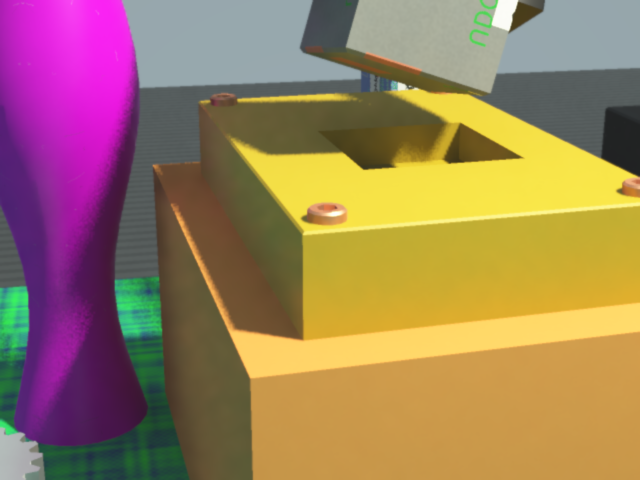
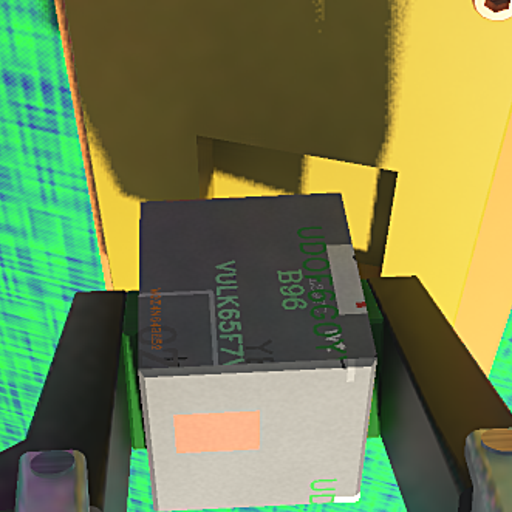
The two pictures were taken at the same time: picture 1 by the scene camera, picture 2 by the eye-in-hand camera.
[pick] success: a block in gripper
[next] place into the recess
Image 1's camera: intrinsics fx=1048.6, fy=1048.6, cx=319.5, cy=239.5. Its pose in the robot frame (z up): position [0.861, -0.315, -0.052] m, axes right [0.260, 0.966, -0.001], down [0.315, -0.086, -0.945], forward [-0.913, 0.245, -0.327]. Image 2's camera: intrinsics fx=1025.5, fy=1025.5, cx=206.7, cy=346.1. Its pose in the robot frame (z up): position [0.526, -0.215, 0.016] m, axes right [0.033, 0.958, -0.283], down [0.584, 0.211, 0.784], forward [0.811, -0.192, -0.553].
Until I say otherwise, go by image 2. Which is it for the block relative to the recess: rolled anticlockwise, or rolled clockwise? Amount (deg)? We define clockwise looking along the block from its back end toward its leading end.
Anticlockwise, 1°
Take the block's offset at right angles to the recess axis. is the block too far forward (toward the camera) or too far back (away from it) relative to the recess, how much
too far forward, 1.5 mm
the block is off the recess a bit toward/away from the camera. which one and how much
toward, 1.5 mm
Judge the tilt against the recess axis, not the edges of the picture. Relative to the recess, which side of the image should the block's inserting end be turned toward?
Right
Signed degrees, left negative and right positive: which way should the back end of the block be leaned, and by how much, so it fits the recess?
-17°
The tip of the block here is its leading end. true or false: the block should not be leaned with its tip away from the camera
true
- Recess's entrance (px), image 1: [416, 144]
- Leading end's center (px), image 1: [389, 73]
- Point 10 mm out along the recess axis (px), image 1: [417, 96]
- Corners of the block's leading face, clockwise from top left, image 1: [303, 52], [347, 52], [483, 96], [425, 91]
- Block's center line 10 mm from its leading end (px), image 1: [403, 25]
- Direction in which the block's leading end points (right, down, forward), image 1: [-0.27, 0.96, 0.08]
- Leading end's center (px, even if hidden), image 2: [240, 269]
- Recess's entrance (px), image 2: [291, 223]
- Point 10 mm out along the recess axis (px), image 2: [277, 265]
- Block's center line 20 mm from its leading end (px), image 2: [249, 356]
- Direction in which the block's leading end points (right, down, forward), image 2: [-0.04, -0.71, 0.70]
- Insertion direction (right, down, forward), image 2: [0.28, -0.78, 0.55]
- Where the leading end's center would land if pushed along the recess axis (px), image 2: [262, 207]
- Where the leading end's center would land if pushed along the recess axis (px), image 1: [388, 142]
